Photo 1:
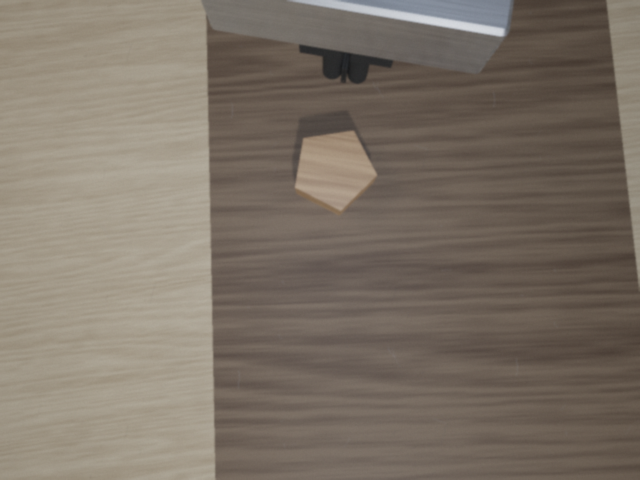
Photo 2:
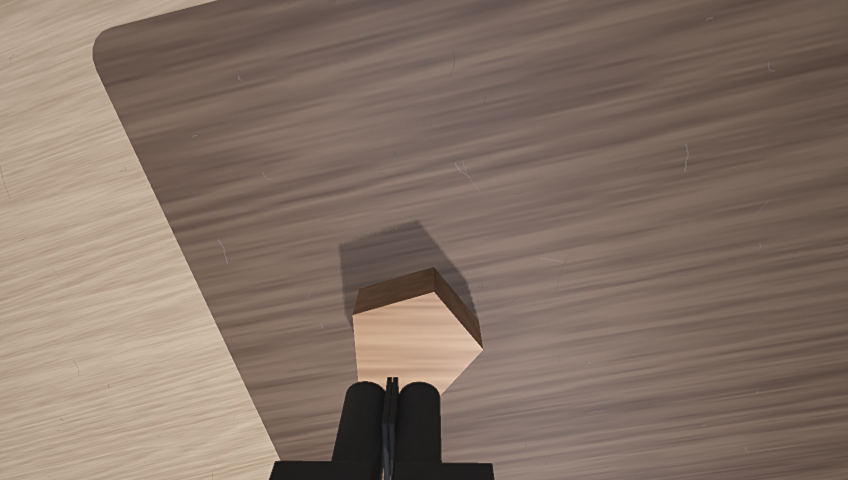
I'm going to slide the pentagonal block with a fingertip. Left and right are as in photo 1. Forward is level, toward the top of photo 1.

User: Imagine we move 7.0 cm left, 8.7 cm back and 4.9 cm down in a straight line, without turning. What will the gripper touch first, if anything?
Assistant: Nothing
